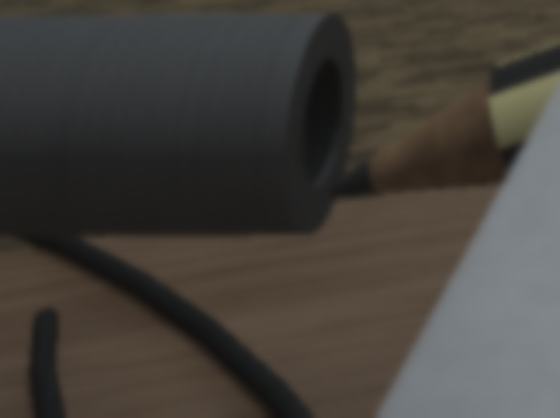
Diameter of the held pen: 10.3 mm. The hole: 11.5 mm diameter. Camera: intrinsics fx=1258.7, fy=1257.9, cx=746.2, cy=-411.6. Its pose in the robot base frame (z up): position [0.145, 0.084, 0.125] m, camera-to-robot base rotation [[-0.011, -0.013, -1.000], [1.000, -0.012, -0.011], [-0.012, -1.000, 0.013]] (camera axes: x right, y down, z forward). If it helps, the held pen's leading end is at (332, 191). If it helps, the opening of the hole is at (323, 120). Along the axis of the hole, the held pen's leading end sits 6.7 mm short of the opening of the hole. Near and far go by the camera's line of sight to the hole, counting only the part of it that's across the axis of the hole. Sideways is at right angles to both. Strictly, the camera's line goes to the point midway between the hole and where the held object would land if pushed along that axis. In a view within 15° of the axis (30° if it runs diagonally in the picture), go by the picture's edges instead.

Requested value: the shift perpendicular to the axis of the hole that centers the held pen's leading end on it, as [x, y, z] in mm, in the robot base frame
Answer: [-17.1, 0.0, -1.1]
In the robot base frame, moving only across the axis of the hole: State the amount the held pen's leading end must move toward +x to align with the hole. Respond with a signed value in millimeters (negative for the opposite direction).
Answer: -17.1
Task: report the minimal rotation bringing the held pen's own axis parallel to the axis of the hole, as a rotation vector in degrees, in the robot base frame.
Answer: [-19, 0, 0]
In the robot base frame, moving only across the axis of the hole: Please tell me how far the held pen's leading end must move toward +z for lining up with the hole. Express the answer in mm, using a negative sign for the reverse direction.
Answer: -1.1
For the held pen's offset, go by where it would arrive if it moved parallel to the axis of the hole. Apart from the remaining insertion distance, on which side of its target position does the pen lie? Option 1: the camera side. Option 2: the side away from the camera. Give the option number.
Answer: 1
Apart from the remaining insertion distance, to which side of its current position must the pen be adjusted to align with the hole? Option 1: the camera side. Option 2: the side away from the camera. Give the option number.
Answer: 2
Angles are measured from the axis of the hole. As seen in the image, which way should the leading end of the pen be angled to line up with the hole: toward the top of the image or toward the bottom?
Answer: top
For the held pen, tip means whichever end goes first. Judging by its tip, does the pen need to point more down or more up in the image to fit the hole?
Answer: up
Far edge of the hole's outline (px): (341, 122)
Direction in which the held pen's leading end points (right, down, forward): [-0.94, 0.34, 0.01]
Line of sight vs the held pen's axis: 65 deg
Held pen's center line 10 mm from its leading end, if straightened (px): (452, 190)
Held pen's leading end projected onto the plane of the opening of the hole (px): (251, 191)
